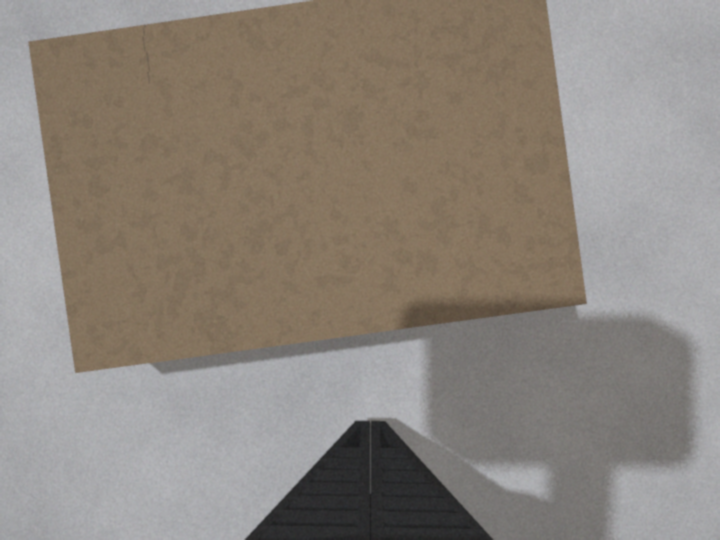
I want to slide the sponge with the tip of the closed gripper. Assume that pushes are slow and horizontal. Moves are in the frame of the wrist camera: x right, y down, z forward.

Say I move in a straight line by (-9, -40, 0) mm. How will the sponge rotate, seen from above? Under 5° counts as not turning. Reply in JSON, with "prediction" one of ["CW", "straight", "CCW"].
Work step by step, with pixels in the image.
The push goes from (370, 432) to (331, 261).
In the image, it goes mostly up.
The center of mass is at (313, 182). Projected to the push's height, it's at (315, 186).
The push's line passes through the center of mass.
Pushing up, through the center of mass, slides it with almost no turn.
Answer: {"prediction": "straight"}

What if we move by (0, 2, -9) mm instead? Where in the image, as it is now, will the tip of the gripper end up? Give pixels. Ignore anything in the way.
(370, 455)
